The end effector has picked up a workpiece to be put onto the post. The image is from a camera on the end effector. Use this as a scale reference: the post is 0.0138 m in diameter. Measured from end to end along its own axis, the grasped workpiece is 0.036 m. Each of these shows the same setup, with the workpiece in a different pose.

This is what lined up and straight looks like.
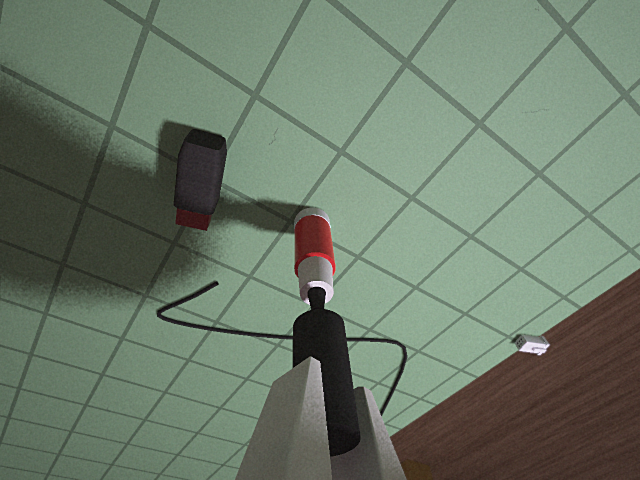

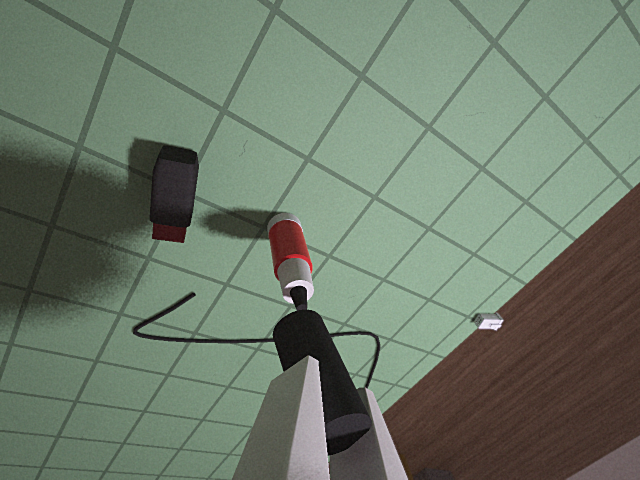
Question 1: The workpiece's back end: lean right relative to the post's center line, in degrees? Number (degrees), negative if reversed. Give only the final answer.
8.3
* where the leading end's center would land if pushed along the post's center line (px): (291, 297)
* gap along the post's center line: 14.9 mm

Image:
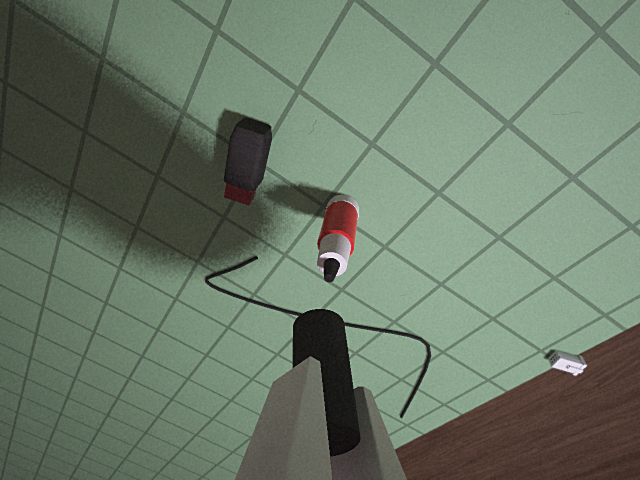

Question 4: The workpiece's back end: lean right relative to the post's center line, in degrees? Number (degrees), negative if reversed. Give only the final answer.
11.7
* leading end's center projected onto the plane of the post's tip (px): (328, 277)
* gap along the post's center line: 25.3 mm

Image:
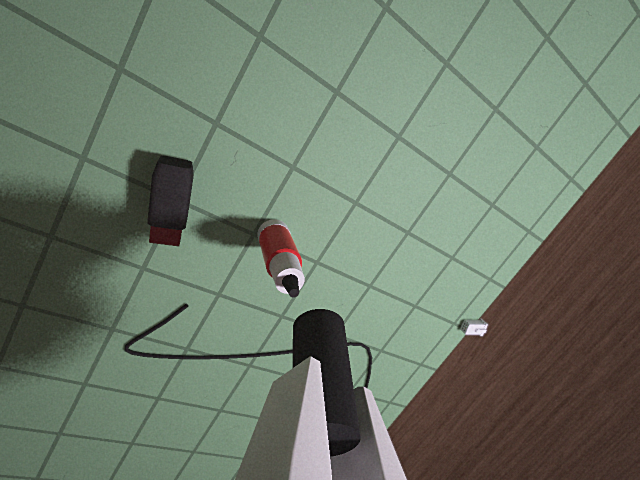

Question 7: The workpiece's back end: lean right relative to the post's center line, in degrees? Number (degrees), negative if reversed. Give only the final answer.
-13.8
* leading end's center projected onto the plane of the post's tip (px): (302, 284)
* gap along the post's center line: 25.7 mm
